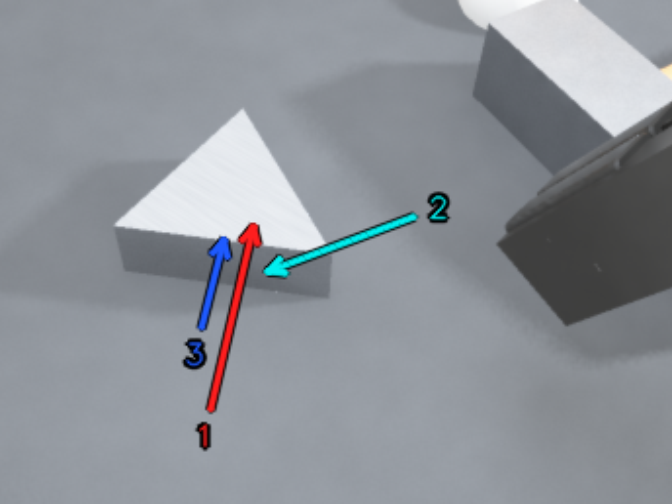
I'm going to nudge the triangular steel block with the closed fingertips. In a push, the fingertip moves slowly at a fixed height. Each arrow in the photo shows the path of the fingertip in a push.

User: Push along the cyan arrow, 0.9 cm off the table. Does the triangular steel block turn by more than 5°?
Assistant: Yes.
